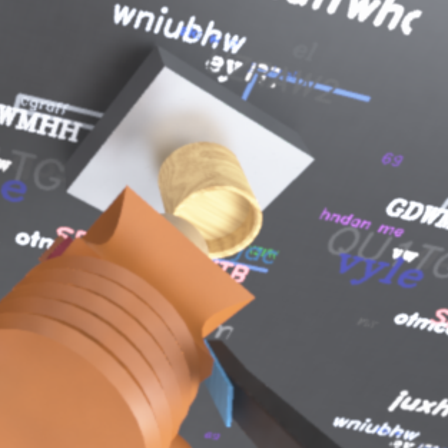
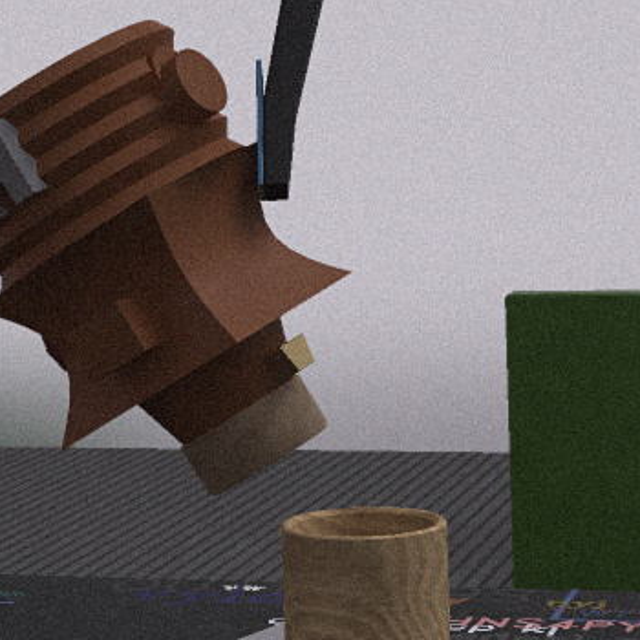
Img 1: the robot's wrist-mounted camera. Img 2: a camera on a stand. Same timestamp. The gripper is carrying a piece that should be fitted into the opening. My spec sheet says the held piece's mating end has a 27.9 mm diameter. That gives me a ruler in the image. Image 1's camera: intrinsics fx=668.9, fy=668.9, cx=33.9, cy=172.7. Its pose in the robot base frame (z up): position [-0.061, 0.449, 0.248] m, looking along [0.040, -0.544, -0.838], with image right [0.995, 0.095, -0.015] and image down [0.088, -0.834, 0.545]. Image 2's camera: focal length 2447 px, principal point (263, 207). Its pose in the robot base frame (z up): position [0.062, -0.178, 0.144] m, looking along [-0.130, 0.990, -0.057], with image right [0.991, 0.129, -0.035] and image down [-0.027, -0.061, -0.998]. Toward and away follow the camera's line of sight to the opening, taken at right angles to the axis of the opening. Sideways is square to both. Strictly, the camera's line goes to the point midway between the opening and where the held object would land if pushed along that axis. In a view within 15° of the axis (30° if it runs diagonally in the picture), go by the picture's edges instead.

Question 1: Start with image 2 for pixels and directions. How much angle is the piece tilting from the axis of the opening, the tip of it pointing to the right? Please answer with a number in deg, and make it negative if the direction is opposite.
+30
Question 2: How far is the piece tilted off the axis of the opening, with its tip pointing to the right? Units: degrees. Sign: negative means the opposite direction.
+30
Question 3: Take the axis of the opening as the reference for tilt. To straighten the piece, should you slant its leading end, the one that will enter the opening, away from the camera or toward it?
away
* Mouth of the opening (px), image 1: (215, 224)
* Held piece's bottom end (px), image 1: (170, 247)
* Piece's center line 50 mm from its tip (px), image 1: (110, 330)
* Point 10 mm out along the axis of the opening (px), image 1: (221, 241)
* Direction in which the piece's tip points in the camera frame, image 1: [0.51, -0.41, 0.76]
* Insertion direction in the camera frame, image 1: [0.01, -0.54, 0.84]
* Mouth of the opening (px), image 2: (363, 521)
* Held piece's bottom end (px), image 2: (270, 461)
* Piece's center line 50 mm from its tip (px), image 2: (140, 249)
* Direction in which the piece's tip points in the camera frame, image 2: [0.52, 0.85, -0.04]
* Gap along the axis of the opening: 13 mm
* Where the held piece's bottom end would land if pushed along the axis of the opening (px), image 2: (272, 524)
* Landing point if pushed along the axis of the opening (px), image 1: (165, 224)
